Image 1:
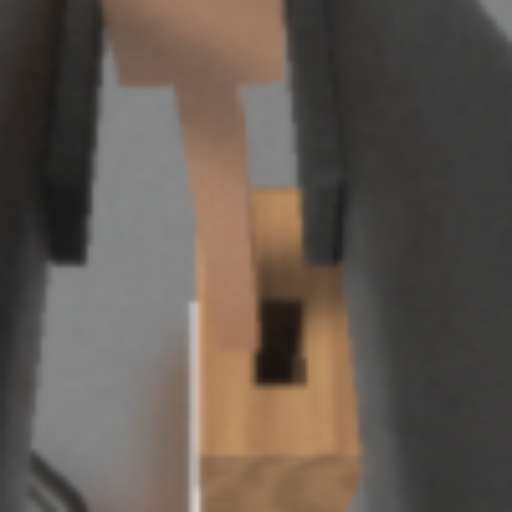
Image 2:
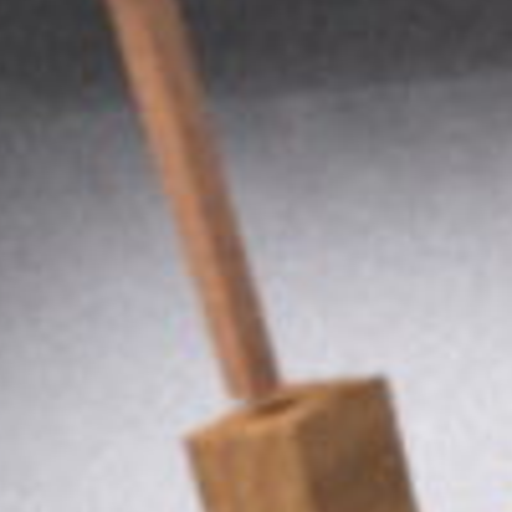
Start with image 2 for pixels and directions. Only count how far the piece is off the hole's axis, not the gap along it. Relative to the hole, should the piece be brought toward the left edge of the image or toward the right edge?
It should be brought toward the right edge.

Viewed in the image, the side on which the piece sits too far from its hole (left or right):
Left

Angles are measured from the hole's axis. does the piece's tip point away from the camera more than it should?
no

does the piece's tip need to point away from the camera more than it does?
yes

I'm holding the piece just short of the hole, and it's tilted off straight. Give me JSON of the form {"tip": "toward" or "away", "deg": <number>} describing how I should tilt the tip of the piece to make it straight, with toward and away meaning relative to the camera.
{"tip": "away", "deg": 3}

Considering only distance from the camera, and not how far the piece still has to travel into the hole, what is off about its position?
It is too far from the camera

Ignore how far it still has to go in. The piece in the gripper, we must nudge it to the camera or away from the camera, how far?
To the camera, 4.0 mm.

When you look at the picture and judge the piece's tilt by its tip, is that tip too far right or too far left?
The tip is too far right.

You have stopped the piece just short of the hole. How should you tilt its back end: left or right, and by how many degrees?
Right, 2°
